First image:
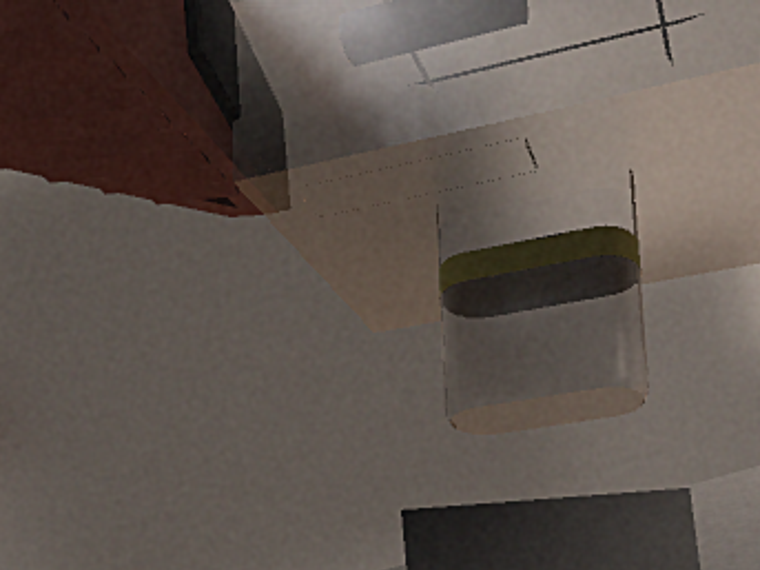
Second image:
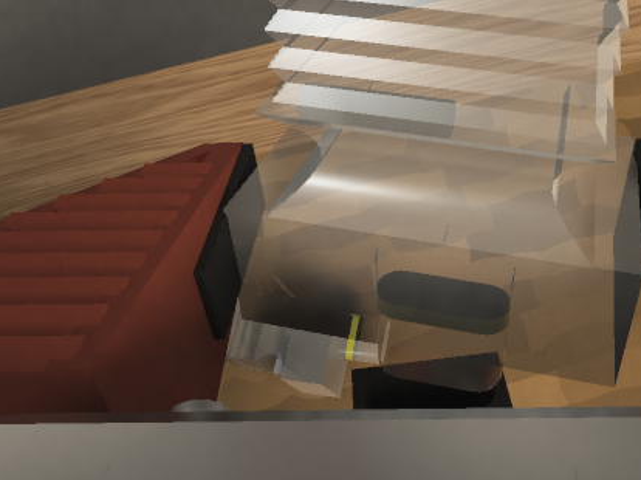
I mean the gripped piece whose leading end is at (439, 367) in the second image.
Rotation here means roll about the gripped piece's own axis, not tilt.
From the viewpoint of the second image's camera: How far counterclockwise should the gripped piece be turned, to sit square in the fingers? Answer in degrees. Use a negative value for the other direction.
12
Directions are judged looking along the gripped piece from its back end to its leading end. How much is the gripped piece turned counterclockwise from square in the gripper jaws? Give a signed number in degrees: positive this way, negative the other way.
-12
